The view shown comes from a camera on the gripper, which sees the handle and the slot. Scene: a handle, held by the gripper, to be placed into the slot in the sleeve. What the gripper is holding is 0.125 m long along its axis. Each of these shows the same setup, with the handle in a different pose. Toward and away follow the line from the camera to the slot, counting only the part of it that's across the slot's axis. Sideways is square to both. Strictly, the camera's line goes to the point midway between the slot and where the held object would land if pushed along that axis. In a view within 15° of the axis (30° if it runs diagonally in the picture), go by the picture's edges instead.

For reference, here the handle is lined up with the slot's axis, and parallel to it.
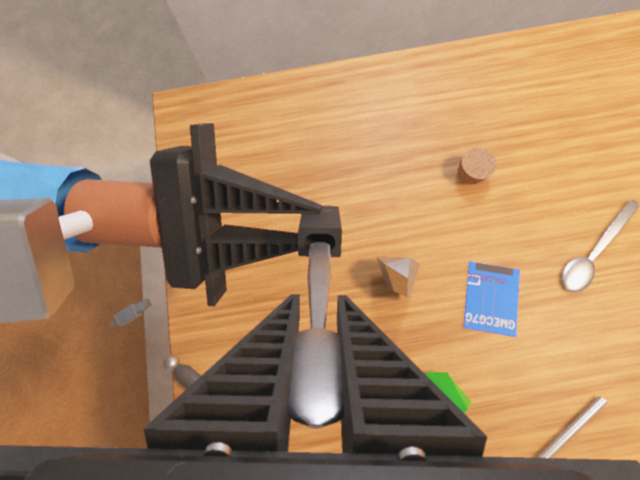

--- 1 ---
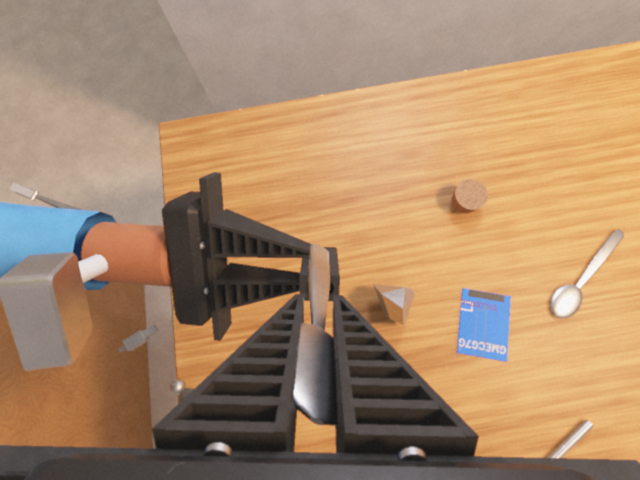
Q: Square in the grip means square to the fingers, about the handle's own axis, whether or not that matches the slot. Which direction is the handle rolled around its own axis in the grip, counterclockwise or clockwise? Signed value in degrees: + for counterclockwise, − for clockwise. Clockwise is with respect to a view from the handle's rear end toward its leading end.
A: -29

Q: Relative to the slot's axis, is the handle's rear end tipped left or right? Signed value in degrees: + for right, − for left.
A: 0

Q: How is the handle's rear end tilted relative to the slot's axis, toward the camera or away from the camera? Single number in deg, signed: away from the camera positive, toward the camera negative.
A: -1
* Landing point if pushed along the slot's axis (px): (319, 241)
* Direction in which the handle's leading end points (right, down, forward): [0.01, -0.33, 0.95]
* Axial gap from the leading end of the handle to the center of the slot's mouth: 9.4 mm

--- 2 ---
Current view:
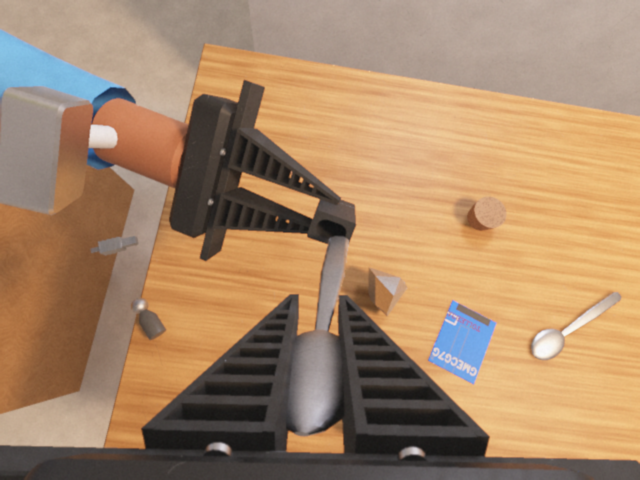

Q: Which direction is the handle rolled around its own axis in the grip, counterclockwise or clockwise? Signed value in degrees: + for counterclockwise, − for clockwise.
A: 0

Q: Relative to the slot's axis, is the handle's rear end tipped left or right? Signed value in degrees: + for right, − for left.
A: -2

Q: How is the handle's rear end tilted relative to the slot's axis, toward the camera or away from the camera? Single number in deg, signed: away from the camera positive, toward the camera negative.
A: 5
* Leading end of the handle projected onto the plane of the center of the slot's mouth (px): (339, 233)
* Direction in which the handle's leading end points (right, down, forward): [0.12, -0.40, 0.91]
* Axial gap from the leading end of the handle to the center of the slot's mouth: 8.4 mm

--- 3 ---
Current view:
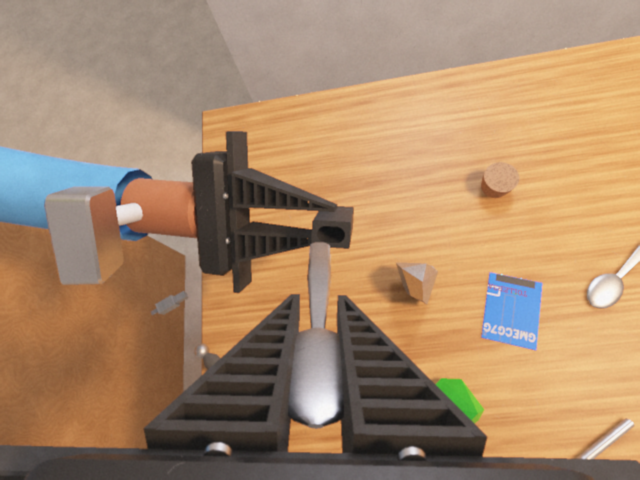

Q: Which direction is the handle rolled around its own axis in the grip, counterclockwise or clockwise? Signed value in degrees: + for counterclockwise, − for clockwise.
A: 0

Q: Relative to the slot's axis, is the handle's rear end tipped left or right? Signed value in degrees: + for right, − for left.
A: 8

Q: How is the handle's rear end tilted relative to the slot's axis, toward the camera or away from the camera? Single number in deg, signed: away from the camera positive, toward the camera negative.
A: 1
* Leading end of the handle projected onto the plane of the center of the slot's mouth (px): (325, 230)
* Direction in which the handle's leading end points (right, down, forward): [0.01, -0.35, 0.94]
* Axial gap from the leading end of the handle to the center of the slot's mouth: 29.0 mm

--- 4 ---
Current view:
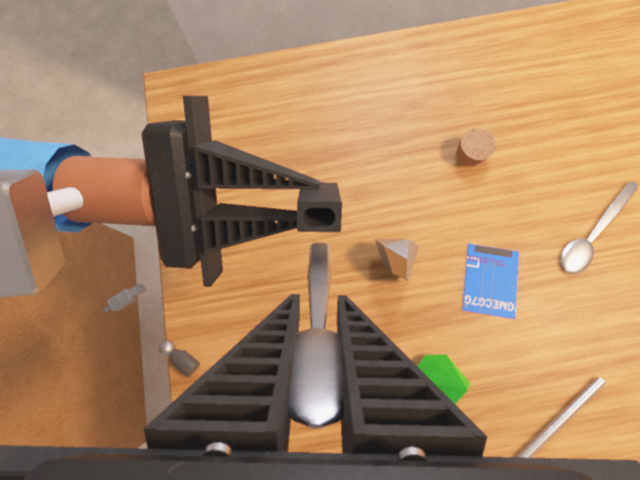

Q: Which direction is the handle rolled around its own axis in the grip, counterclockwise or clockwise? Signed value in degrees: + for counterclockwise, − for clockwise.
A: 0

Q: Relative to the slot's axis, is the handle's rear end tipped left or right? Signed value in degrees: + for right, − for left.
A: -1

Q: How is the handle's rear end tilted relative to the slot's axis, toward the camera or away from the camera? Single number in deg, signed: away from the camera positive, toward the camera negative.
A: -1
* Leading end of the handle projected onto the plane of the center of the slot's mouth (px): (319, 242)
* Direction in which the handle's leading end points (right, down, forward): [0.01, -0.35, 0.94]
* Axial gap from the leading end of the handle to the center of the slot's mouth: 2.4 mm

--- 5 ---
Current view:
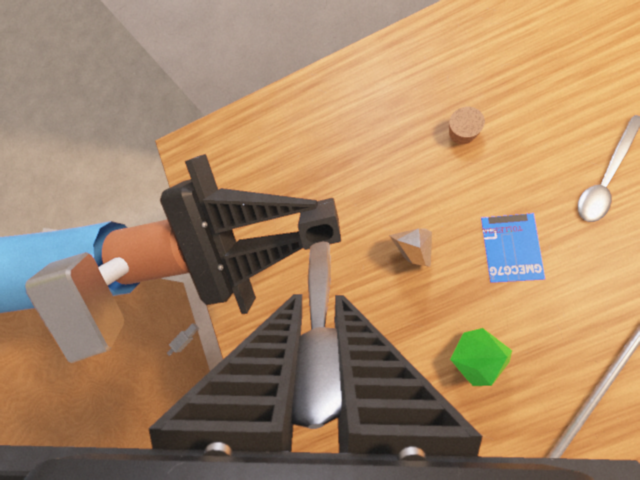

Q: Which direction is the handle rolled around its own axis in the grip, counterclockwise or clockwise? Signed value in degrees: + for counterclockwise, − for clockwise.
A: 15

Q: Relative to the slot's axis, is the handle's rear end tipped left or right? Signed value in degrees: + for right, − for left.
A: 0

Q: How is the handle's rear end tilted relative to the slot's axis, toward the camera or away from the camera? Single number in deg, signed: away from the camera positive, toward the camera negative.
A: 0
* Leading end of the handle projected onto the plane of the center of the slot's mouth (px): (320, 230)
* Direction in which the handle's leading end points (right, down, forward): [0.01, -0.35, 0.94]
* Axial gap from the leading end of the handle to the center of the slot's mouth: 25.0 mm

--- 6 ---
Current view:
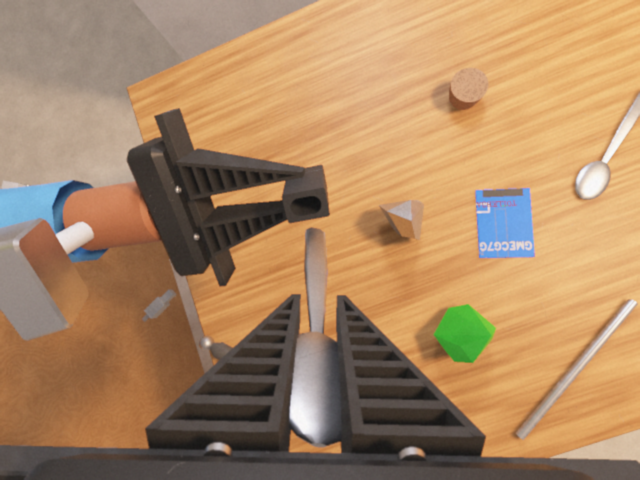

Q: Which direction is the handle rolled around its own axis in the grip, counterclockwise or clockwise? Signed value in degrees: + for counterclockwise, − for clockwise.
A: -13

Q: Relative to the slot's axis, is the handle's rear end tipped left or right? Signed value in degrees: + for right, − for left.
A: 0

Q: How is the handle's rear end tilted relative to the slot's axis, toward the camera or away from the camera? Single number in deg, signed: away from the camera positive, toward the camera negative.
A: 1
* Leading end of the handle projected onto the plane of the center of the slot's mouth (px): (315, 221)
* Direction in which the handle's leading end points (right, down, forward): [-0.02, -0.47, 0.88]
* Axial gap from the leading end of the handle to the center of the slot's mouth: 11.9 mm

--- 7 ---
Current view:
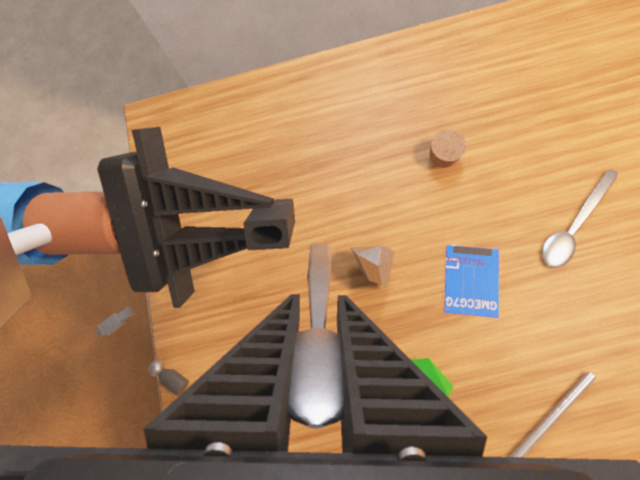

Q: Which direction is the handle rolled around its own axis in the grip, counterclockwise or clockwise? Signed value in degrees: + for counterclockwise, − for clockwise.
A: 0

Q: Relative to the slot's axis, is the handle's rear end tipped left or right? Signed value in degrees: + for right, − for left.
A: 0

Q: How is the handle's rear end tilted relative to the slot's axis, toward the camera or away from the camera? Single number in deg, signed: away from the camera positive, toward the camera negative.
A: 0
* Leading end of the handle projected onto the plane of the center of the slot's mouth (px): (320, 241)
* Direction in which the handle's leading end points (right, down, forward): [0.01, -0.35, 0.94]
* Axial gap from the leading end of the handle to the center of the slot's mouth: 4.7 mm
